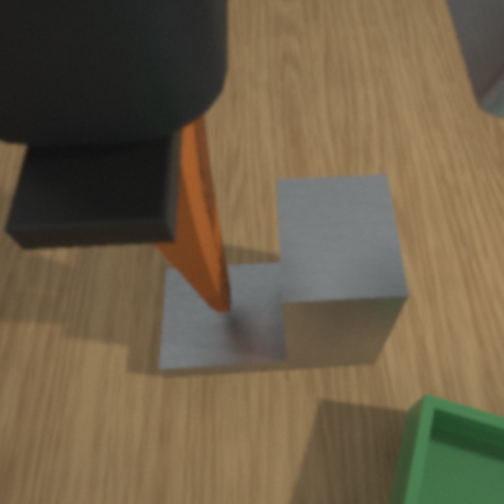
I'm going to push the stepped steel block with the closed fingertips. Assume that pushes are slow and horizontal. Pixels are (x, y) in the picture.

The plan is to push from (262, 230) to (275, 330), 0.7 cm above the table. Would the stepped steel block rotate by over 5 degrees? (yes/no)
yes
